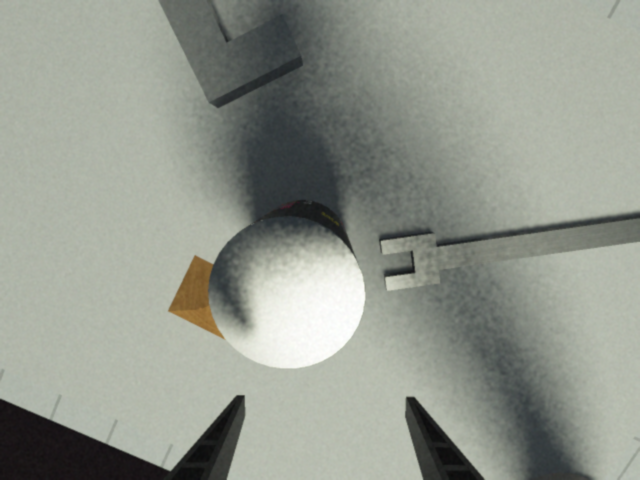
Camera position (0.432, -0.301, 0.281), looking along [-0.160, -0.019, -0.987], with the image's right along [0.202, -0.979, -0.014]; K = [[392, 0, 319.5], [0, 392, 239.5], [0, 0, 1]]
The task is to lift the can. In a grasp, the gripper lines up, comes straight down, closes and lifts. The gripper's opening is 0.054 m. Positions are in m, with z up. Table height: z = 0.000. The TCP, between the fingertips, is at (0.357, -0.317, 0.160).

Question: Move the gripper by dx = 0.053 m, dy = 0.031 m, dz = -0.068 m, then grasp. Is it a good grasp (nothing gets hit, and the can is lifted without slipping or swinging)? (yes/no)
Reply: no

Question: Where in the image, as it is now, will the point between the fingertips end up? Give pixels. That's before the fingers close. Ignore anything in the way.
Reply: (284, 213)

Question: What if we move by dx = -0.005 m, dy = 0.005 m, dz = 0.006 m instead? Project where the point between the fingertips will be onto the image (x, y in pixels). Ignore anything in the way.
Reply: (307, 427)

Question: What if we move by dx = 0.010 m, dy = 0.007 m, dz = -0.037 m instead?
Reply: (313, 332)
